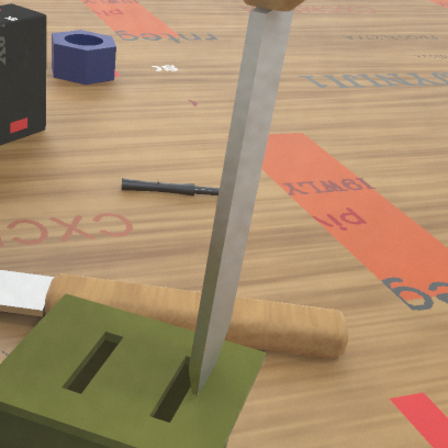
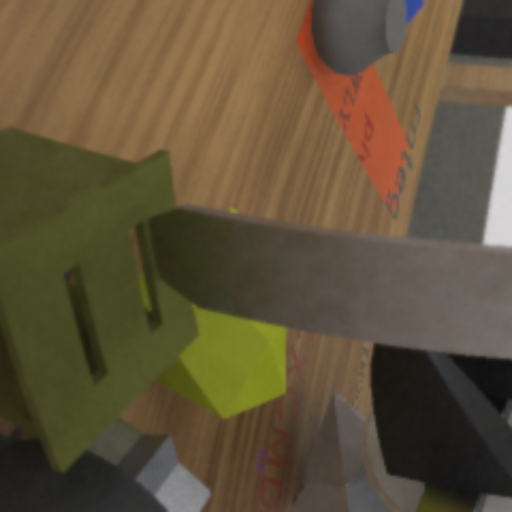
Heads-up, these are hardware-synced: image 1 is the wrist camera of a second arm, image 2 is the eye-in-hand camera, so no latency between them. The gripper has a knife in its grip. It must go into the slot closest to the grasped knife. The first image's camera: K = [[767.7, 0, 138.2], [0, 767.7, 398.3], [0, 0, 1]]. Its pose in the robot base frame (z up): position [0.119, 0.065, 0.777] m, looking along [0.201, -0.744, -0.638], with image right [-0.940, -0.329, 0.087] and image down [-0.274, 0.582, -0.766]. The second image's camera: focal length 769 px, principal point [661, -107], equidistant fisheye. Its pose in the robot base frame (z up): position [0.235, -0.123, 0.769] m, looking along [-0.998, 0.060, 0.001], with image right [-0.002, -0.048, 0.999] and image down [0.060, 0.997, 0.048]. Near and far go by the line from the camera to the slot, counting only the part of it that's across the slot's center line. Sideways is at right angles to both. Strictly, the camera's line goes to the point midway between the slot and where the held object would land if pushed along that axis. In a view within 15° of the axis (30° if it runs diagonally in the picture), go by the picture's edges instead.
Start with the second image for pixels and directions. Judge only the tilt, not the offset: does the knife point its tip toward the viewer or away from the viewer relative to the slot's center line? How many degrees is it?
away, 1°
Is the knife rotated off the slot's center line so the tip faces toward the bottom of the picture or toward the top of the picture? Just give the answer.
down
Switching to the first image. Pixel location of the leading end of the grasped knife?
[204, 378]
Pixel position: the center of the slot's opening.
[178, 387]
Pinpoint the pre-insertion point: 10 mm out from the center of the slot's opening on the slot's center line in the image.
[184, 345]
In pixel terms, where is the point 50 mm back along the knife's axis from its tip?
[253, 119]
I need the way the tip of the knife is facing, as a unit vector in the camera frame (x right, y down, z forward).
[-0.10, 0.79, 0.61]
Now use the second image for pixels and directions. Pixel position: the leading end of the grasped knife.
[155, 248]
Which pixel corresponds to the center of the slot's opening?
[146, 279]
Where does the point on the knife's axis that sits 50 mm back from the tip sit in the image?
[424, 296]
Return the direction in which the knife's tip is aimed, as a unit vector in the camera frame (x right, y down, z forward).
[-1.00, -0.01, 0.00]
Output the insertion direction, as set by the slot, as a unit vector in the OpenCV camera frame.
[-1.00, -0.05, 0.00]
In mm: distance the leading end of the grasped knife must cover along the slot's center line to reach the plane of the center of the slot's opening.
0 mm
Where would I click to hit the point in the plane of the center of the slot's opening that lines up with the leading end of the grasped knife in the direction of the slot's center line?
[153, 247]
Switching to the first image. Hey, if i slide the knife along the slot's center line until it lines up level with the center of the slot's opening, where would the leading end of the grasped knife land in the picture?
[203, 380]
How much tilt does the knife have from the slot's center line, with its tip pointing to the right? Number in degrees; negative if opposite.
0
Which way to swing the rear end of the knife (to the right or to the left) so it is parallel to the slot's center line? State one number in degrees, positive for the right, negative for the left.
0
